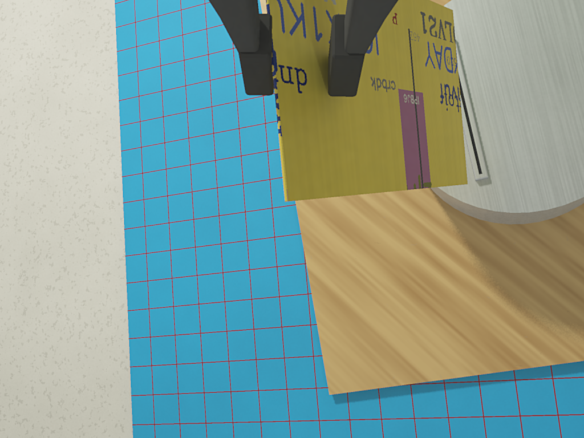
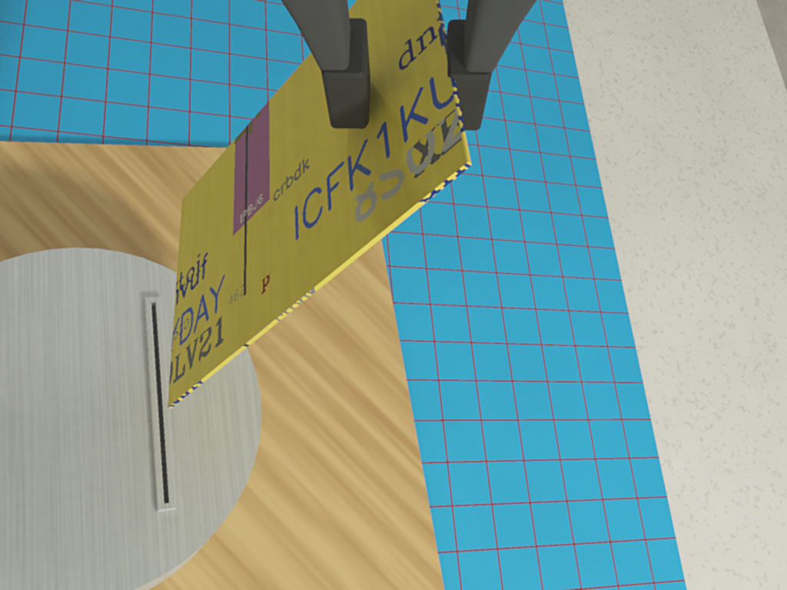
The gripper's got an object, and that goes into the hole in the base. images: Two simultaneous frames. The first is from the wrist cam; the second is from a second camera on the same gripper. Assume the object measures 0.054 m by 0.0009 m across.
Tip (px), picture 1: (459, 97)
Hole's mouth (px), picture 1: (464, 106)
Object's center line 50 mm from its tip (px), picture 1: (371, 83)
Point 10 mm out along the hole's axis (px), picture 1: (463, 98)
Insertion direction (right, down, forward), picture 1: [0.32, 0.11, 0.94]
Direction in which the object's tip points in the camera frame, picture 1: [0.65, -0.09, 0.76]
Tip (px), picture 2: (176, 295)
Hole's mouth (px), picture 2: (159, 398)
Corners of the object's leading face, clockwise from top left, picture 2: (181, 204), (184, 205), (171, 402), (167, 401)
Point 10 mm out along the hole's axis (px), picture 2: (161, 387)
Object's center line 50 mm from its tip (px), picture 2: (308, 165)
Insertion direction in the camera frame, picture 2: [-0.31, 0.38, 0.87]
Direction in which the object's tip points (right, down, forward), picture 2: [-0.64, 0.46, 0.61]
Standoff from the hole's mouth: 44 mm
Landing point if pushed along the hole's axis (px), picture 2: (165, 359)
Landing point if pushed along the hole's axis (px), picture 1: (465, 133)
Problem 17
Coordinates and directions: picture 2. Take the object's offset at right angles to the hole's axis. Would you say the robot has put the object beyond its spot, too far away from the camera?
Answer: Yes
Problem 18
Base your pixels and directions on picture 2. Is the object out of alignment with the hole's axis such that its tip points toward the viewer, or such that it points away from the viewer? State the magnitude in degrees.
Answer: Toward, 12°
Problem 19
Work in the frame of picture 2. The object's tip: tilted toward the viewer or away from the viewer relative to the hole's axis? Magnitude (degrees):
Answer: Toward, 12°
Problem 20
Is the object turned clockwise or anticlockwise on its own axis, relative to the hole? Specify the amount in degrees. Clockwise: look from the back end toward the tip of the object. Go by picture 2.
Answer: Clockwise, 10°
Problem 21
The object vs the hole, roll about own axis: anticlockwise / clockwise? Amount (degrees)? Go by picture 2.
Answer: Clockwise, 10°
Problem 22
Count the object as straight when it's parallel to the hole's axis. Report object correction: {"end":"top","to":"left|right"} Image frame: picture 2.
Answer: {"end":"top","to":"left"}
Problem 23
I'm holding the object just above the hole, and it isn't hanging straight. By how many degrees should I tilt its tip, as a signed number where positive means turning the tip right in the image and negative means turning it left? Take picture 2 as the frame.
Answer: 22°
